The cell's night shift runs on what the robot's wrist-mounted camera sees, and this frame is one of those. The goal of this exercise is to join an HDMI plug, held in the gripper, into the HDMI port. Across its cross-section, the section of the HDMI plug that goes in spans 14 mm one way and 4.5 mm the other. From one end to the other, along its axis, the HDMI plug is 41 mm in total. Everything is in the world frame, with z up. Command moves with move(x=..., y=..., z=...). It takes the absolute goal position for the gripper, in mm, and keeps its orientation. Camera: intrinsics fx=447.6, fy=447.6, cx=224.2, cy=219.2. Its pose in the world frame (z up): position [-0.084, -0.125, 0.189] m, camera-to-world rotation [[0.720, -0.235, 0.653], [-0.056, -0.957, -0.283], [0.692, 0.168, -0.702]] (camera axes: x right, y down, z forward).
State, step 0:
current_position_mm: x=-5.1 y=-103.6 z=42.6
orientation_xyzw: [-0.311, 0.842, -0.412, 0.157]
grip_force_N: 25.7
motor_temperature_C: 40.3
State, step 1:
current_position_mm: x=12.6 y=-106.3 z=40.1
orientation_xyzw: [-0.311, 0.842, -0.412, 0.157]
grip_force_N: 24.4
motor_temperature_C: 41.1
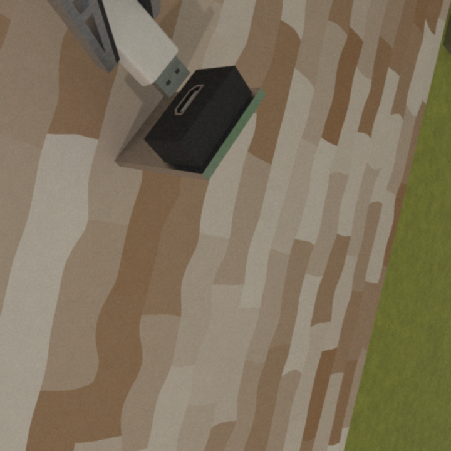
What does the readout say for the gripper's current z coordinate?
40.1
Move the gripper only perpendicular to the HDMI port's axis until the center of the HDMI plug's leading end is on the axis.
move(x=12.6, y=-106.3, z=40.1)
